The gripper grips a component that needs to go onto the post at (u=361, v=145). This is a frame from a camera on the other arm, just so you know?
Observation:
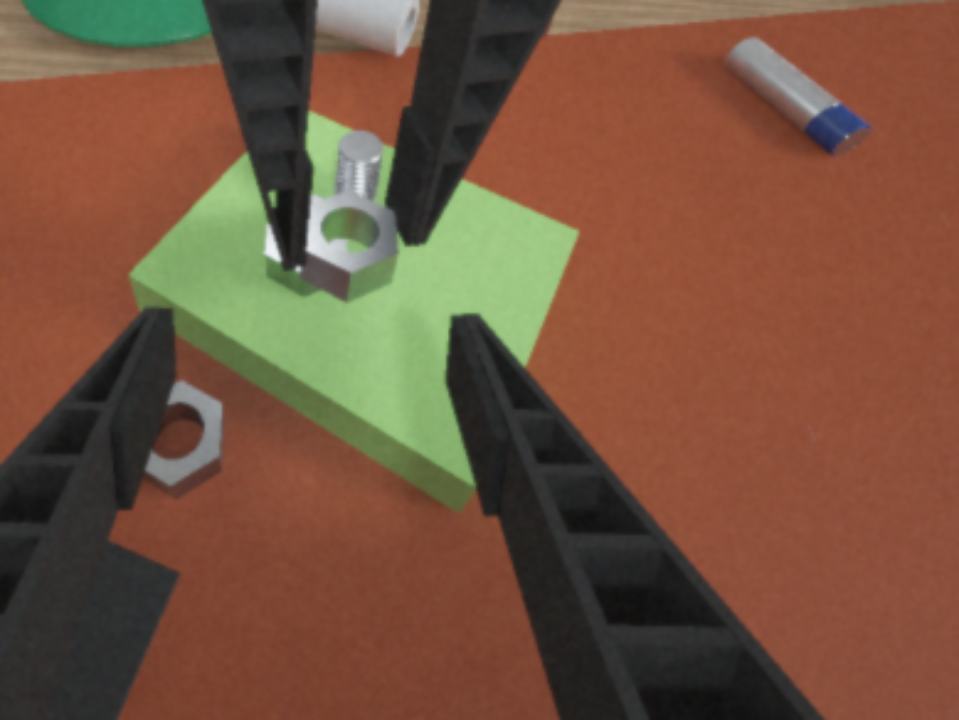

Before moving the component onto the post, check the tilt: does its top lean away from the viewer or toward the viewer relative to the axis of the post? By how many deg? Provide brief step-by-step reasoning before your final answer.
If it were straight, the component would be seen about 34° from end-on
It's seen about 39° from end-on
Its top leans 39 - 34 = 5° away from the viewer, so its leading end points toward the viewer
Final answer: away, 5 degrees
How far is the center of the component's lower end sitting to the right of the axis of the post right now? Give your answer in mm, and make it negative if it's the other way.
-0.2
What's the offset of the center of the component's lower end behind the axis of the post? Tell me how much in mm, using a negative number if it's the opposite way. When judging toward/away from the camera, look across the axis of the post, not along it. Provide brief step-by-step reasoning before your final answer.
Leading end at (345, 260), post at (361, 145)
Gap along the axis ≈ 2.0 mm
Pushed straight on, it lands at (344, 266)
Its miss has a component of 120.6 px toward the viewer
Scale that way ≈ 3.29 px/mm
Offset = 120.6 / 3.29 = 36.7 mm
Final answer: -36.7
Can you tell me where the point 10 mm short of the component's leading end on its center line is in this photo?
(349, 229)
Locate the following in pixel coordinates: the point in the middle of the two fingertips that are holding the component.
(346, 234)
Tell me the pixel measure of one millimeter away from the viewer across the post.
2.8
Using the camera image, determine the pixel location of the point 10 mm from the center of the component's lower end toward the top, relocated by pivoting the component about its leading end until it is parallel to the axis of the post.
(348, 233)
